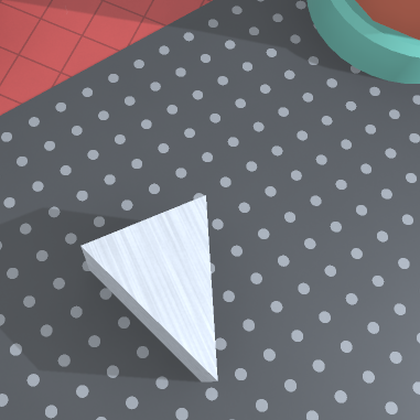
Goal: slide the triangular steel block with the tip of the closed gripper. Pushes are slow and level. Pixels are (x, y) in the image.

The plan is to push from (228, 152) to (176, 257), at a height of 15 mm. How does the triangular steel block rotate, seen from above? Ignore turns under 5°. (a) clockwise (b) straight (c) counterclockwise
b
